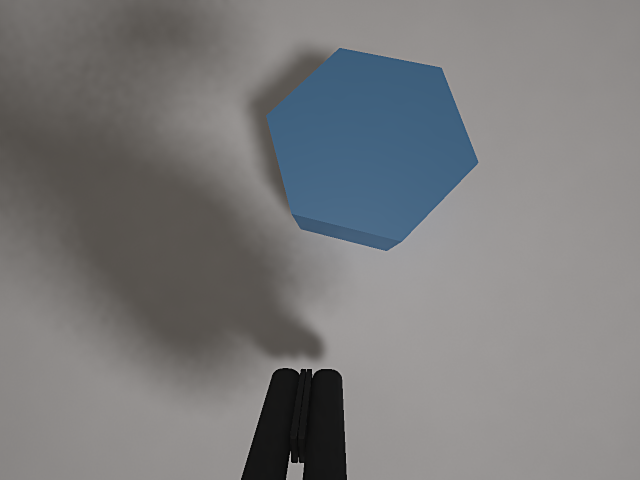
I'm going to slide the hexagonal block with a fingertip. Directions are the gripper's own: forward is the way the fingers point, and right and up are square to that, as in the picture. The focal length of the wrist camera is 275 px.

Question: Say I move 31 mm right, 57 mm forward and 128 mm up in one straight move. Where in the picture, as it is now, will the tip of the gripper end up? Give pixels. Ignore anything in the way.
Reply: (377, 50)

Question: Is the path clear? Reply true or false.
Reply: false
